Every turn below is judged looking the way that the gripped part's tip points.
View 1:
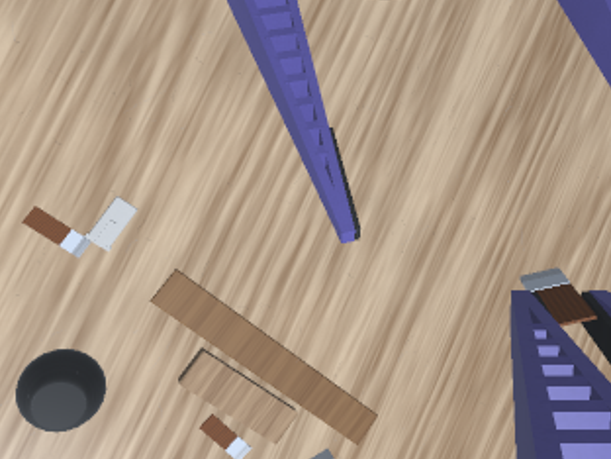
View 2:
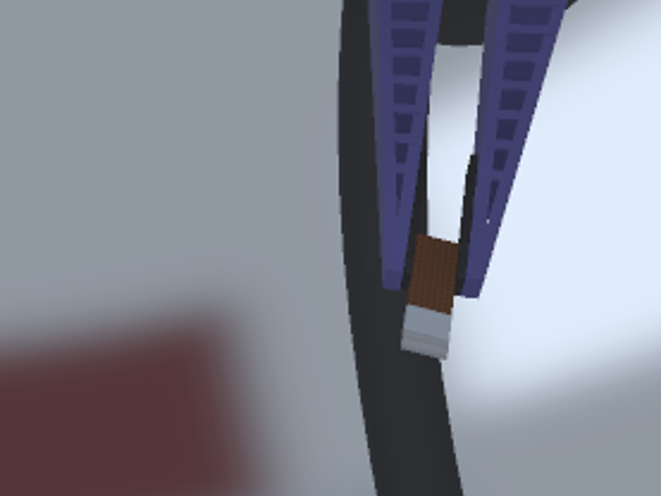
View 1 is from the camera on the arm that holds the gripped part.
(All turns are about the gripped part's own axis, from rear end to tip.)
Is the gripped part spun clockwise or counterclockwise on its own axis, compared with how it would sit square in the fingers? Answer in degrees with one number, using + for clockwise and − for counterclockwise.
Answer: -14
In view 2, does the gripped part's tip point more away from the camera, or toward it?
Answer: Toward
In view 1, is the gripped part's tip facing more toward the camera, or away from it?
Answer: Away
